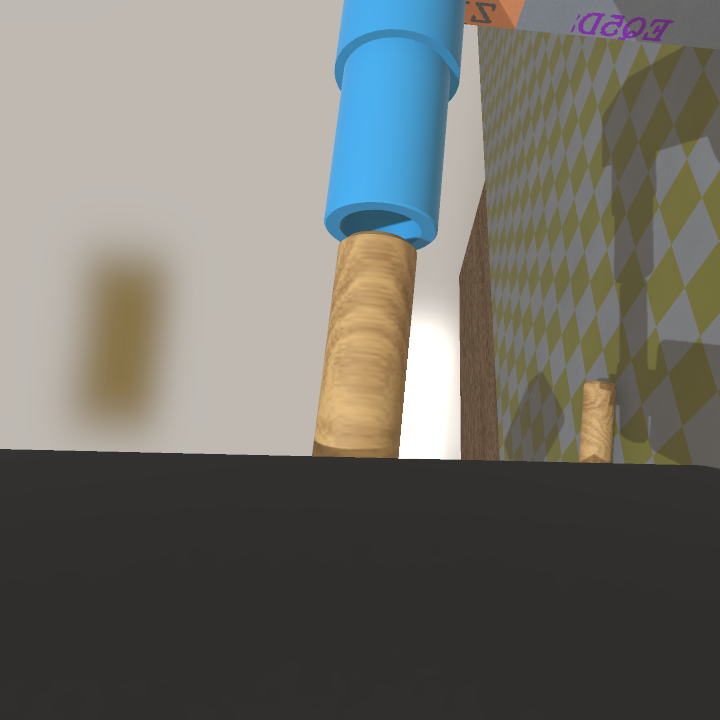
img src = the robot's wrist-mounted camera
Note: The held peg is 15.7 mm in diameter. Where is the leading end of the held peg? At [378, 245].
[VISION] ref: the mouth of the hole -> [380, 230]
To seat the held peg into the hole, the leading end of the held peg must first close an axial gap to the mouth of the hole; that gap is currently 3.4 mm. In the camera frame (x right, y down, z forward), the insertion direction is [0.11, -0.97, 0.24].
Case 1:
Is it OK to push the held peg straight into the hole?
Yes. It's lined up and straight, so slide it straight in.
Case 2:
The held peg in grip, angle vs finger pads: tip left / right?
right
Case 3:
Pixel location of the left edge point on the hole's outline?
[339, 225]
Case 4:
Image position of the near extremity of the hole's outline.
[382, 210]
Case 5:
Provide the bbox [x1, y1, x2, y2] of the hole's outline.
[339, 209, 421, 247]
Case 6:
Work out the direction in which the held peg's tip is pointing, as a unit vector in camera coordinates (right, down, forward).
[0.11, -0.97, 0.24]
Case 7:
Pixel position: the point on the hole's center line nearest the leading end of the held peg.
[378, 245]
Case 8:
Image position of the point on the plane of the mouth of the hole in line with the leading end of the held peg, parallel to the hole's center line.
[380, 230]
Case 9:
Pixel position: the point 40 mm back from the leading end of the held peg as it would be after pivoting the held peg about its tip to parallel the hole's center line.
[356, 448]
